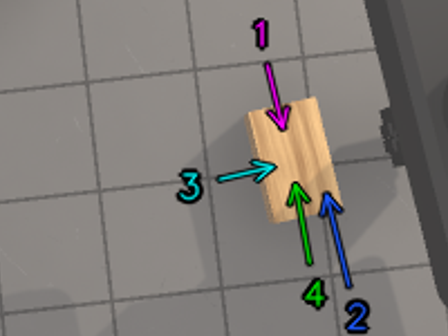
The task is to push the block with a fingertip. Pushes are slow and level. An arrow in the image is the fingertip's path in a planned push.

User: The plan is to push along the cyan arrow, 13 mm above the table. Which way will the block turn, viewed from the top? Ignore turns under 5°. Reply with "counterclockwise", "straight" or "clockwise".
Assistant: straight
